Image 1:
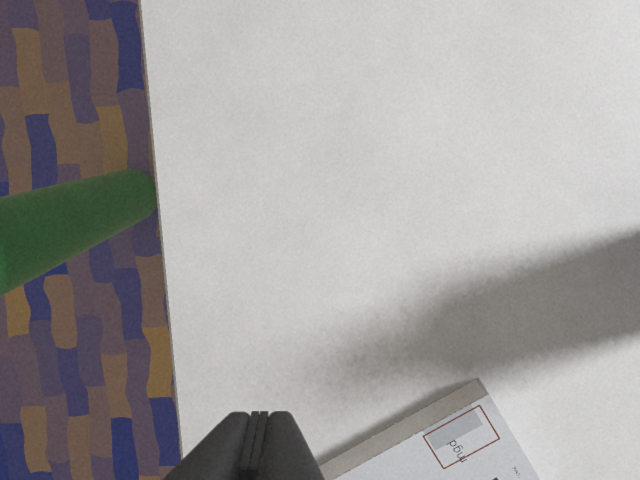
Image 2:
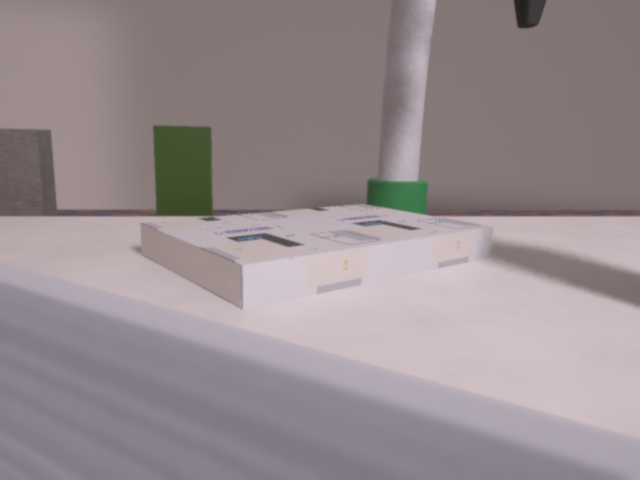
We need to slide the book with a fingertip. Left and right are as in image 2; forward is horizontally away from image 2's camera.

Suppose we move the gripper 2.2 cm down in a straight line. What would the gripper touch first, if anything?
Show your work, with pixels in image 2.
Path of the gripper's tip: (527, 26) to (525, 52)
Height above the table: 18.1 cm to 16.0 cm
Nothing is in the way.
Answer: Nothing
